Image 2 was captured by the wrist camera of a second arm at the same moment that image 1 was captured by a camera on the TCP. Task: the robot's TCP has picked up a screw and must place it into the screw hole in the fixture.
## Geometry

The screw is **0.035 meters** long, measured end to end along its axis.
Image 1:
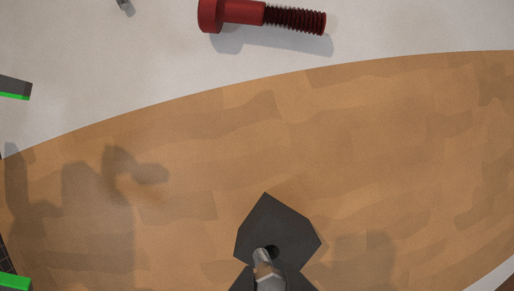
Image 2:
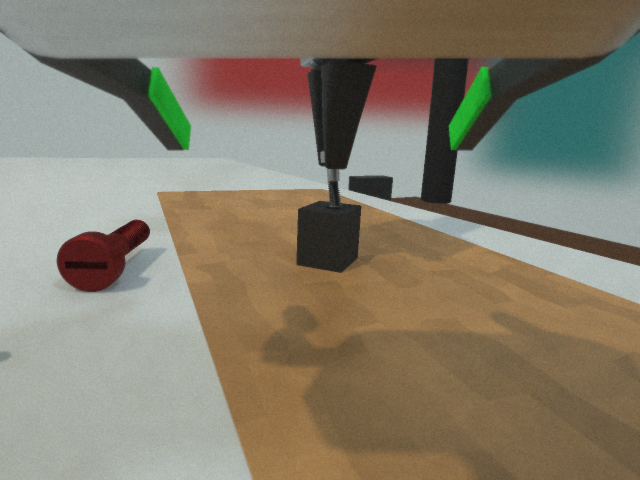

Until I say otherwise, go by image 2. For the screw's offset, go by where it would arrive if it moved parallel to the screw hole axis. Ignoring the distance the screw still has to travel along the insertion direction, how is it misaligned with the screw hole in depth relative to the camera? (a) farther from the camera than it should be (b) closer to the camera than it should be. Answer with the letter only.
b
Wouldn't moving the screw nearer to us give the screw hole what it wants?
No
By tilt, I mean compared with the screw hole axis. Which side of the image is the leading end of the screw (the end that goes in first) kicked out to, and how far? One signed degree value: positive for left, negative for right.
-7°
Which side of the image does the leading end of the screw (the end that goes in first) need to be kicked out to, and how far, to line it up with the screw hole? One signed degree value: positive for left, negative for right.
7°
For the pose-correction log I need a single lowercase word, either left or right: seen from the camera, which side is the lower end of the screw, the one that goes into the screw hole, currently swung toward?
right
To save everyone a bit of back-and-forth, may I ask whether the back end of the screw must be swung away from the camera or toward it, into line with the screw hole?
Toward
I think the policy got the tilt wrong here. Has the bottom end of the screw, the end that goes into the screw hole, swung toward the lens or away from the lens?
toward
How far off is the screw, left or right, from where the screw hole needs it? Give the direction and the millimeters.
1.6 mm right
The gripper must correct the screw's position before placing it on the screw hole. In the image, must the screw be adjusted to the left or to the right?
To the left
